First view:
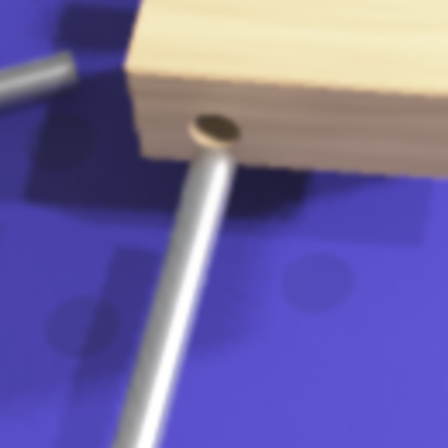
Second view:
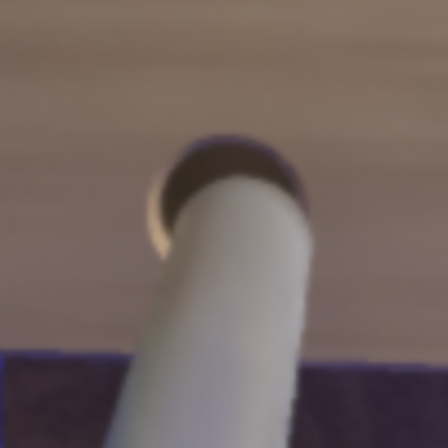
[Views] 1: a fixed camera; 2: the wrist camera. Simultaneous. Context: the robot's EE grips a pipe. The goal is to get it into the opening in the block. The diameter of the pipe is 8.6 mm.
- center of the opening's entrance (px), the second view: (228, 212)
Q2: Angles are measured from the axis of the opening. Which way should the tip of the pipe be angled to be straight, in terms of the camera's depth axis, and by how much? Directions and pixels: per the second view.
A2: Toward the camera, 2°
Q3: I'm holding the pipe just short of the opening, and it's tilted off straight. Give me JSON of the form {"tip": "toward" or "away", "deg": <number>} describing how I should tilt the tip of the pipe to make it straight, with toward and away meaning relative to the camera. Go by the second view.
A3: {"tip": "toward", "deg": 2}
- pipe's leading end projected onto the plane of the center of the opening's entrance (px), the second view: (245, 214)
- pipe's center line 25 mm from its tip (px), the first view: (186, 262)
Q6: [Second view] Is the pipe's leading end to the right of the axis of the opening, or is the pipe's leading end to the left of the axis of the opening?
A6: right
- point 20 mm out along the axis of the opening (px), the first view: (195, 213)
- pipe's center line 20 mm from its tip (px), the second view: (224, 325)
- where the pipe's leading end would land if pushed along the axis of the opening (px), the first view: (221, 131)
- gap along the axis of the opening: 7.3 mm
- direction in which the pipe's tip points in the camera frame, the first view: [0.12, -0.64, 0.76]
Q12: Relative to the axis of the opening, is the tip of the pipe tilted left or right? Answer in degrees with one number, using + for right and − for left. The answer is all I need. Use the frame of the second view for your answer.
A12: 1
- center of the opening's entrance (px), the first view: (215, 131)
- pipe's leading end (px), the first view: (214, 161)
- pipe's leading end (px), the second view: (241, 245)
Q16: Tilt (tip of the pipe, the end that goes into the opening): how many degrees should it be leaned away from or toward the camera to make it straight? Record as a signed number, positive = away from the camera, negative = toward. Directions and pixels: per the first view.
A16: -2°
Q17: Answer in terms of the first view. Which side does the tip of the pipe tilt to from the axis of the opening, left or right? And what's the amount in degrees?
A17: 2° right
